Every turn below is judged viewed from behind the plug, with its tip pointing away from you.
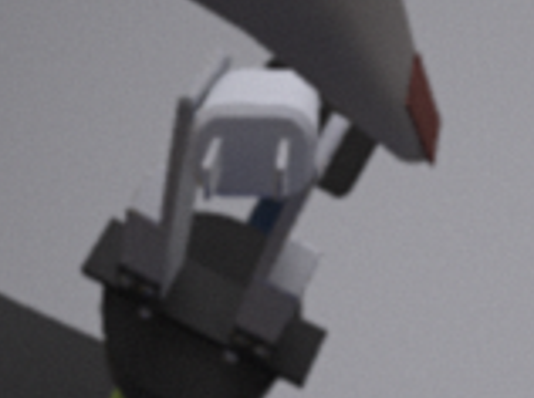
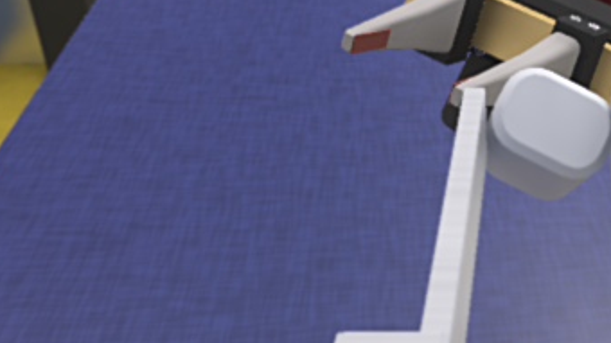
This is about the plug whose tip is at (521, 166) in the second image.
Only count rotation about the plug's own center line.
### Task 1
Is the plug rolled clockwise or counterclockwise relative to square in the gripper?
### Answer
clockwise
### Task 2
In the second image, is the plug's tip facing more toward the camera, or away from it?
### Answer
away
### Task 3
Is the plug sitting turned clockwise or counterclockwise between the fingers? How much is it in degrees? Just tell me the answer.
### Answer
clockwise, 25°
